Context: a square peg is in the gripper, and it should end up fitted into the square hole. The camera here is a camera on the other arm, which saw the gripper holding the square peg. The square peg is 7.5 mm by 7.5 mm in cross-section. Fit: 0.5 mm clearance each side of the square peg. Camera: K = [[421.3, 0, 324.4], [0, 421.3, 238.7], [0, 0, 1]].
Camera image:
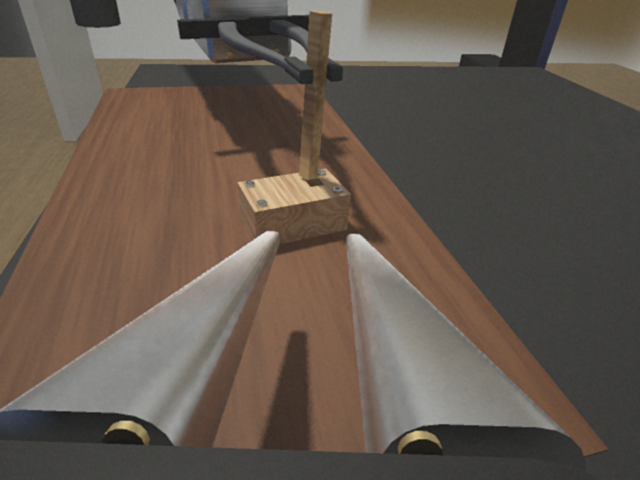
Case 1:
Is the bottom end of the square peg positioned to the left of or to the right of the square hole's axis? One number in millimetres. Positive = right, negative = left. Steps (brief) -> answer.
Bottom at (308, 176), square hole at (314, 182)
Gap along the axis ≈ 1.6 mm
Pushed straight in, it lands at (308, 178)
Its miss has a component of 6.4 px left
Scale that way ≈ 1.75 px/mm
Offset = 6.4 / 1.75 = 3.7 mm
Final answer: -3.7
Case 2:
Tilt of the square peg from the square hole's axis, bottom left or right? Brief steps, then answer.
Bottom at (308, 176)
50 mm back along its center line: (315, 86)
If it were straight, that would be at (311, 87)
The difference has a component of 4.1 px right
At about 1.98 px/mm, that's 4.1 / 1.98 = 2.1 mm
Its rear end leans asin(2.1 / 50) = 2° that way, so its bottom points left
Final answer: Left
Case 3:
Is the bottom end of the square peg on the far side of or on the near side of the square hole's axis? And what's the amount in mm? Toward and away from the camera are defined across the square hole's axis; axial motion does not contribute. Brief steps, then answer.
Bottom at (308, 176), square hole at (314, 182)
Gap along the axis ≈ 1.6 mm
Pushed straight in, it lands at (308, 178)
Its miss has a component of 3.5 px to the far side
Scale that way ≈ 0.83 px/mm
Offset = 3.5 / 0.83 = 4.2 mm
Final answer: 4.2 mm to the far side
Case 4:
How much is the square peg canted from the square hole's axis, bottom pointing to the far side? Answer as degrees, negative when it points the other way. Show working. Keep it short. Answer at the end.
If it were straight, the square peg would be seen about 63° from end-on
It's seen about 65° from end-on
Its rear end leans 65 - 63 = 2° to the far side, so its bottom points to the near side
Final answer: -2
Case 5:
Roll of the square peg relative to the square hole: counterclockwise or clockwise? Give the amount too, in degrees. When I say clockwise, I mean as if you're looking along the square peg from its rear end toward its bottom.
Can't tell exactly from this view: somewhere between 3 deg clockwise and 33 deg counterclockwise. A closer look or another angle would help.
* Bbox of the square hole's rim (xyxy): [304, 178, 324, 187]
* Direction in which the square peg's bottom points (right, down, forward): [-0.09, 0.83, 0.55]
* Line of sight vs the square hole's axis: 62 deg
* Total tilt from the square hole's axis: 3 deg
